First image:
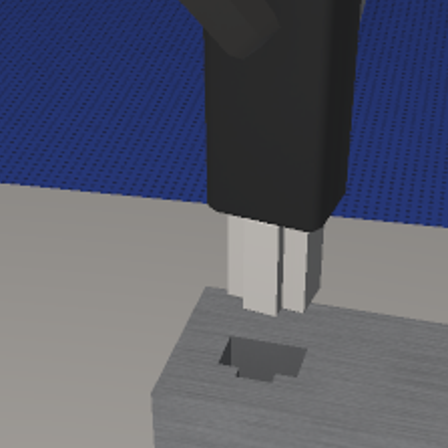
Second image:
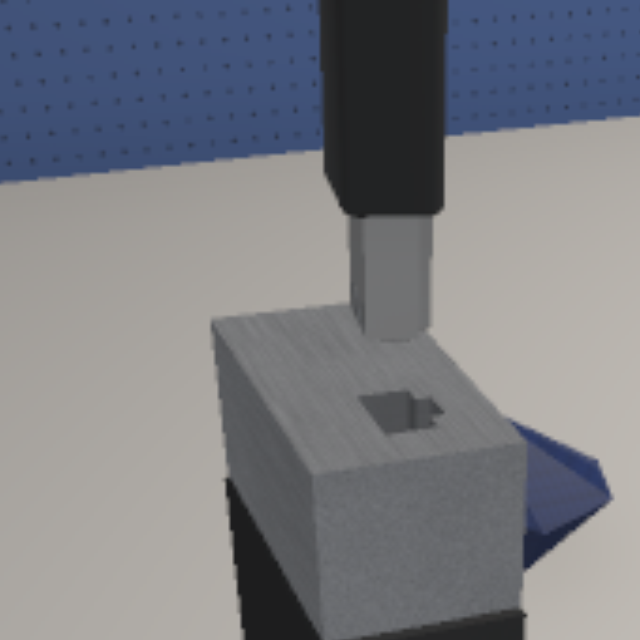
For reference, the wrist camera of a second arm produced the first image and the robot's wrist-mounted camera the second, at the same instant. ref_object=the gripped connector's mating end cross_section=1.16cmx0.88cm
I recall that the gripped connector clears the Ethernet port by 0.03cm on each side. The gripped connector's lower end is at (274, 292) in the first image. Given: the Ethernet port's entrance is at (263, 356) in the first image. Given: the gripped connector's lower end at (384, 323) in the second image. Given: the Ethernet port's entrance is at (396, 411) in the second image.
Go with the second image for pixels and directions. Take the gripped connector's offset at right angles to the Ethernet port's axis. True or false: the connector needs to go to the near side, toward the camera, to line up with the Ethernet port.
True
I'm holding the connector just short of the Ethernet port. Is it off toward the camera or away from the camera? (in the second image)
It's off away from the camera.
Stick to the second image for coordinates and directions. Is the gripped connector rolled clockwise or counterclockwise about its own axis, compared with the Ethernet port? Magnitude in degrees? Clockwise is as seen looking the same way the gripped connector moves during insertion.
8° clockwise
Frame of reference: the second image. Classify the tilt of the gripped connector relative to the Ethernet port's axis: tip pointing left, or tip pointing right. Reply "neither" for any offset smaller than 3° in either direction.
neither
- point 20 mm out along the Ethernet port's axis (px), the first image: (266, 241)
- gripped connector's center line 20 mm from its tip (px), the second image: (382, 150)
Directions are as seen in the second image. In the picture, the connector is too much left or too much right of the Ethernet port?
Too much left
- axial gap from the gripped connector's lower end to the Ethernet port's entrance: 11.1 mm
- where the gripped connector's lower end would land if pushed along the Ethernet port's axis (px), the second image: (386, 409)
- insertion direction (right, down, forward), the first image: [0.02, 0.72, 0.70]
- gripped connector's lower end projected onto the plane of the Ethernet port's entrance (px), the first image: (272, 353)
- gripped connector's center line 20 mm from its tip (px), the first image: (277, 167)
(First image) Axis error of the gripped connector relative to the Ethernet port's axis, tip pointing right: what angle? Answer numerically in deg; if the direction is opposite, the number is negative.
0
